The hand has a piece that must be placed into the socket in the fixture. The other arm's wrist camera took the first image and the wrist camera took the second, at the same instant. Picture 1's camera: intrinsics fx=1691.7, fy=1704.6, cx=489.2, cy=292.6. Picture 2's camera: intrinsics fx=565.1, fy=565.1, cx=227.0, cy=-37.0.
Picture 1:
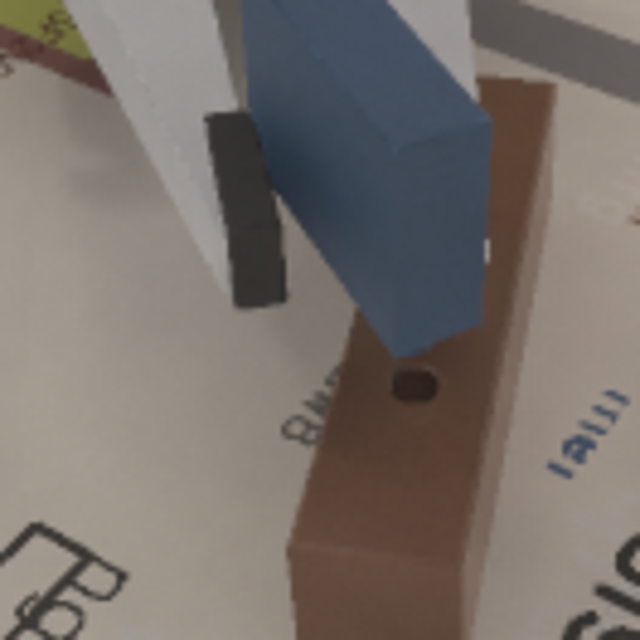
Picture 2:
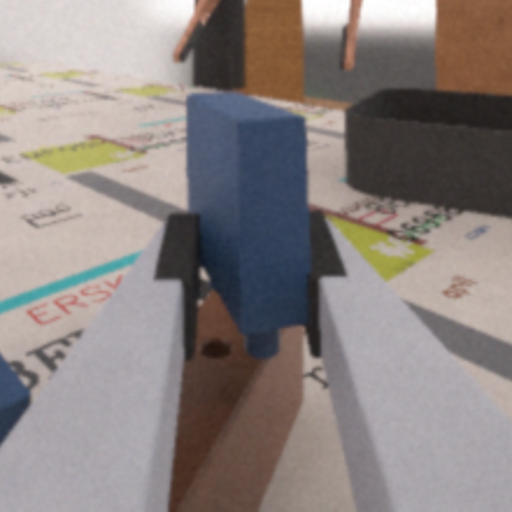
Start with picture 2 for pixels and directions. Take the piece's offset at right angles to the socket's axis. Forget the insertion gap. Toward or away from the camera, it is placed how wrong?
Too far away from the camera
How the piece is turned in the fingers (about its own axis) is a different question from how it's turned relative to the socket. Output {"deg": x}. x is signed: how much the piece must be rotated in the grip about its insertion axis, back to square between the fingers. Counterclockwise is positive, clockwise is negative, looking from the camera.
{"deg": -16}
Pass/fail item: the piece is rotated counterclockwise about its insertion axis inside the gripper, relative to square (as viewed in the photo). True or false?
True
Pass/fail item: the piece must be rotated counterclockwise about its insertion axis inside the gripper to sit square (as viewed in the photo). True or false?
False
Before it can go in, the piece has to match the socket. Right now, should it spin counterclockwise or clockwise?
clockwise
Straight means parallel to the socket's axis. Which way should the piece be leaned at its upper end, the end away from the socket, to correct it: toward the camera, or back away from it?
Toward the camera
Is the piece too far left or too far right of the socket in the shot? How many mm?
Right, 9.9 mm
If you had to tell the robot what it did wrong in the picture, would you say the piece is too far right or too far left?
I'd say it's too far right.
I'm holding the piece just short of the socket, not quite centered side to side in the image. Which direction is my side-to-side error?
Rightward.
